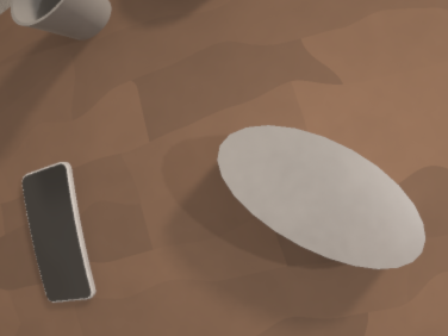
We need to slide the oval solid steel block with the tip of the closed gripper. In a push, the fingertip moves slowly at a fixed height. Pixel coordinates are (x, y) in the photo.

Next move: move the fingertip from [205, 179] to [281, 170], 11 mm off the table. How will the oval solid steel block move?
It slides, and turns clockwise by about 10° (seen from above).
